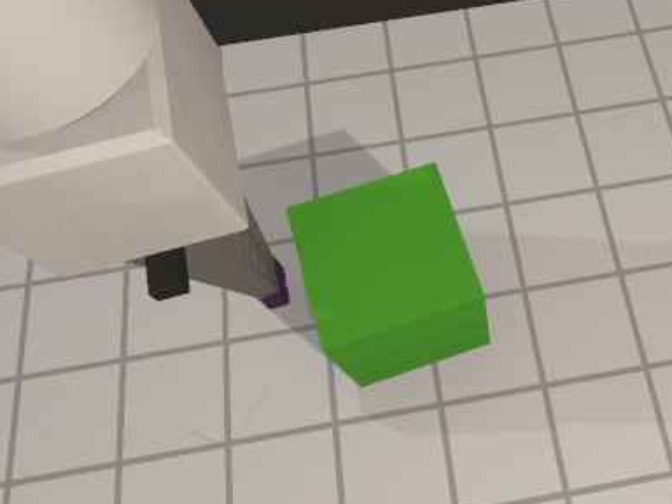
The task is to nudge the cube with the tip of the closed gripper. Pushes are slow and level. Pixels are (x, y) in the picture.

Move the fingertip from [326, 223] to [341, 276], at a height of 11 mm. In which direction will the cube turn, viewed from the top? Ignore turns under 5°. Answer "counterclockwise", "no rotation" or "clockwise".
counterclockwise

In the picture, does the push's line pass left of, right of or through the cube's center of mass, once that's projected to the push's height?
Left of it

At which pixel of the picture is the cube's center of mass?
[396, 281]
